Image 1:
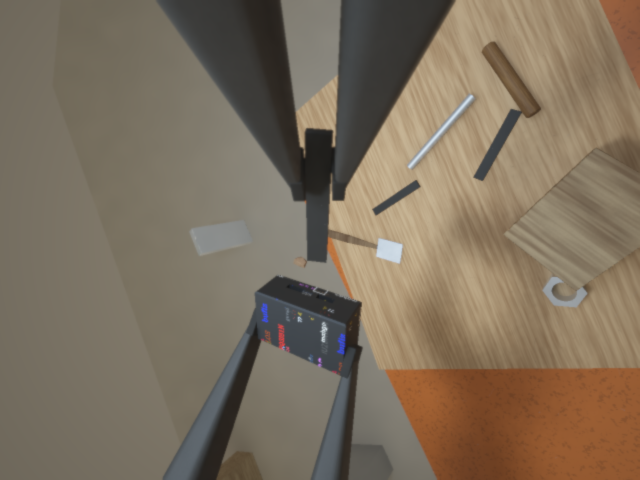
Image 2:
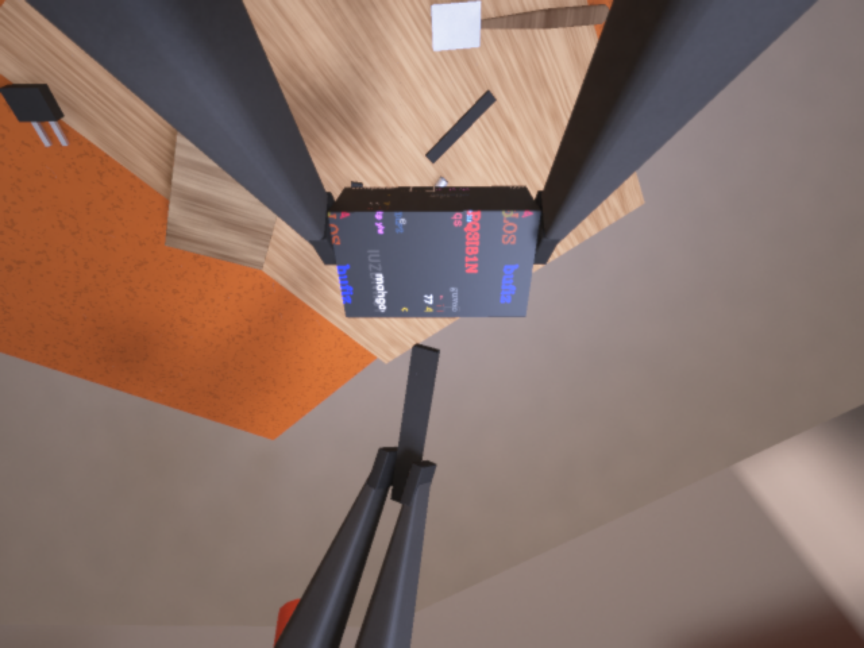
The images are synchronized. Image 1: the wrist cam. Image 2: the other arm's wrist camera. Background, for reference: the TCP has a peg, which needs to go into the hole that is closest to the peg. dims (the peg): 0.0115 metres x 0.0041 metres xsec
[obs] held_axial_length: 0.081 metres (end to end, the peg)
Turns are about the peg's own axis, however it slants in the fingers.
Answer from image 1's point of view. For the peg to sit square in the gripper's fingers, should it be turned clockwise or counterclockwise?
Counterclockwise

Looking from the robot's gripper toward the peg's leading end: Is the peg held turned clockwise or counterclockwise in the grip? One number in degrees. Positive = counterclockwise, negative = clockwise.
-8

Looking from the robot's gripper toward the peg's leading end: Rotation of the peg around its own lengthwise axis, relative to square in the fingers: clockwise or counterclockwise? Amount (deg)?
8° clockwise
